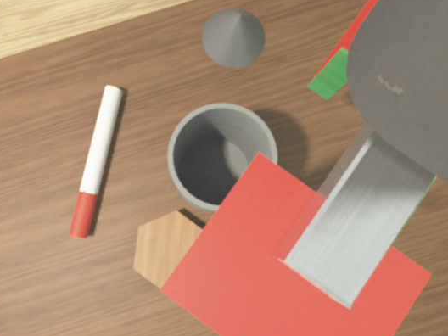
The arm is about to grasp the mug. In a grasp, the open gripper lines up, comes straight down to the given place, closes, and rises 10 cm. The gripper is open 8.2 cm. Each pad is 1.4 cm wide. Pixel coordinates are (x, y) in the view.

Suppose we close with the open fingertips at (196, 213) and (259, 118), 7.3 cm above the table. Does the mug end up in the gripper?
Yes.
